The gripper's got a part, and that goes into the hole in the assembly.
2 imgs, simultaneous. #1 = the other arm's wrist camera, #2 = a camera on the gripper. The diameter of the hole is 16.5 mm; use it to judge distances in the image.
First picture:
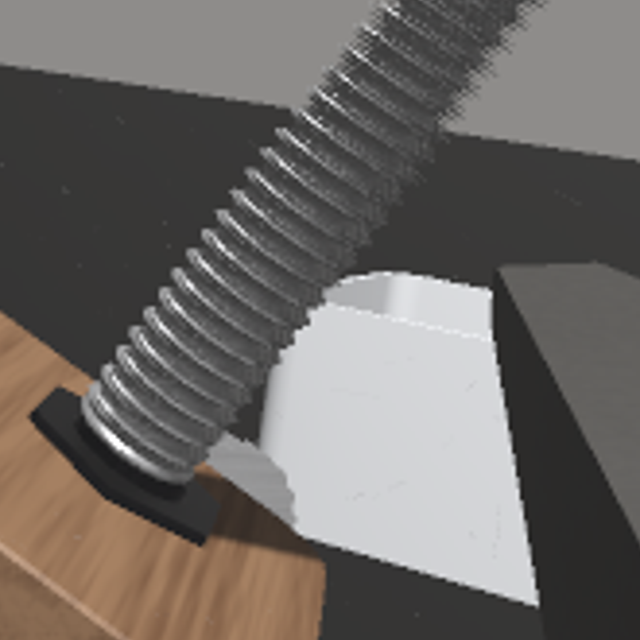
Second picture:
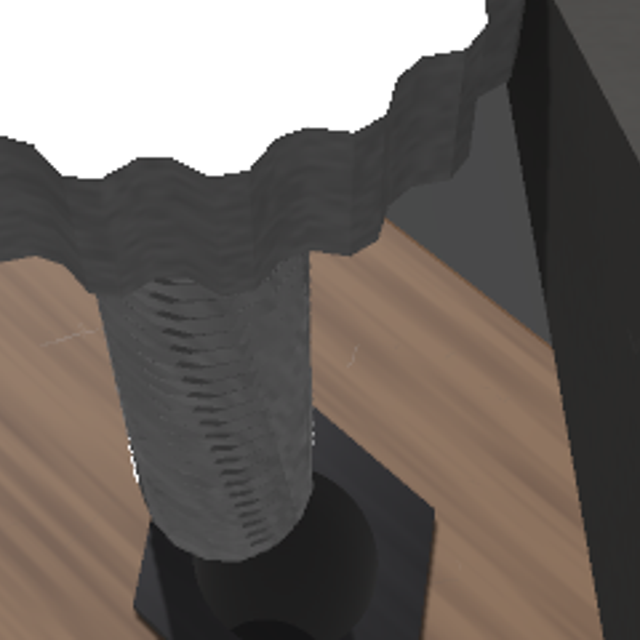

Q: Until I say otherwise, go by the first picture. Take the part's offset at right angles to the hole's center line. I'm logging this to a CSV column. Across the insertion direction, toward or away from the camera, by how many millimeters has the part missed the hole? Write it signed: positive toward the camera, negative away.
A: 8
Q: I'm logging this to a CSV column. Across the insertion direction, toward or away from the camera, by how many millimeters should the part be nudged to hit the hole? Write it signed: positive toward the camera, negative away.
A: -8
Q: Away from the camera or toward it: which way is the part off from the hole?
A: toward
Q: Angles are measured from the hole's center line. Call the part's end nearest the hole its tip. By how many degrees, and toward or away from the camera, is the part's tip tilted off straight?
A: 3 degrees, away from the camera.
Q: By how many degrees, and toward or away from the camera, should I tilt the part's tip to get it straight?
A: 3 degrees, toward the camera.
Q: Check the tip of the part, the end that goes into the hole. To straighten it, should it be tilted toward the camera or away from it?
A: Toward the camera
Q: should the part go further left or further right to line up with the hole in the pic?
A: further right
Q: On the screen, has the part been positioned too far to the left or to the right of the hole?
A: It has been positioned too far to the left.
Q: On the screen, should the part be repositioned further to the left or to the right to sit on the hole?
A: It should be repositioned further to the right.
